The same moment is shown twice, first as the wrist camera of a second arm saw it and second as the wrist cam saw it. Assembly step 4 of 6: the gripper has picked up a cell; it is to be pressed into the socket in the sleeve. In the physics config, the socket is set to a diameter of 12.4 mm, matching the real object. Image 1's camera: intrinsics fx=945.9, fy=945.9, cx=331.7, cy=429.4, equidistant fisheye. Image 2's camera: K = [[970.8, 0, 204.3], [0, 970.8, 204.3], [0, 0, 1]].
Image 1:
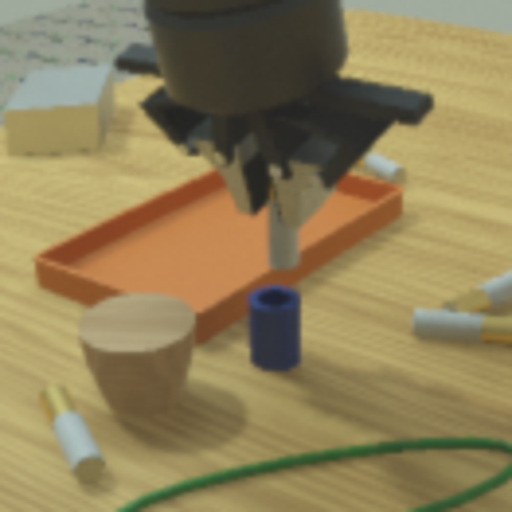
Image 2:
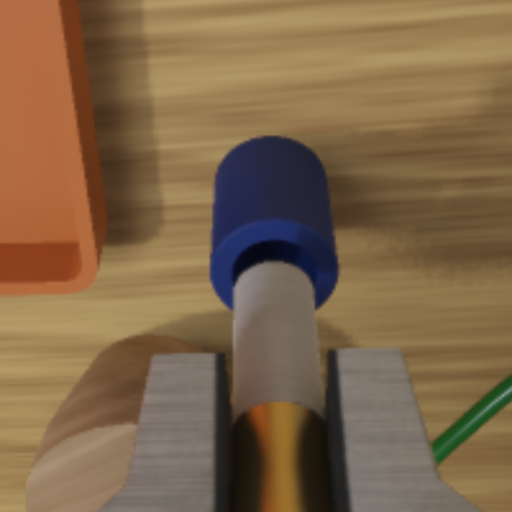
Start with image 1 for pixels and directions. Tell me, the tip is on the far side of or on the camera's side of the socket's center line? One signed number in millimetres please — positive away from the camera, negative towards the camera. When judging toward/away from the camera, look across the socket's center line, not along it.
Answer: 4
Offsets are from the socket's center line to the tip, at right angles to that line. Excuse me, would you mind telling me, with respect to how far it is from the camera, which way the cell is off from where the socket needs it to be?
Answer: Too far from the camera
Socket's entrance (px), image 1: (274, 297)
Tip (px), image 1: (282, 264)
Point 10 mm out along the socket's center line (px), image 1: (274, 272)
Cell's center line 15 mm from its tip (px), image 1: (282, 224)
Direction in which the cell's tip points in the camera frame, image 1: [-0.02, 0.81, 0.59]
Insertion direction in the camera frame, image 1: [-0.02, 0.81, 0.59]
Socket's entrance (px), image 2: (274, 274)
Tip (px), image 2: (273, 292)
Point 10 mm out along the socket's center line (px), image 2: (276, 318)
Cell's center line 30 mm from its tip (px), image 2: (280, 465)
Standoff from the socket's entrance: 11 mm
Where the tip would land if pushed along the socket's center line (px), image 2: (271, 244)
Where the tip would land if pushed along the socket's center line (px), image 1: (283, 291)
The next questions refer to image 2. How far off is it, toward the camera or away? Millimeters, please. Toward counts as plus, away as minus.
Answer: +5 mm
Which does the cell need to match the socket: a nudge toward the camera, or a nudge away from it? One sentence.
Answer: It needs a nudge away from the camera.
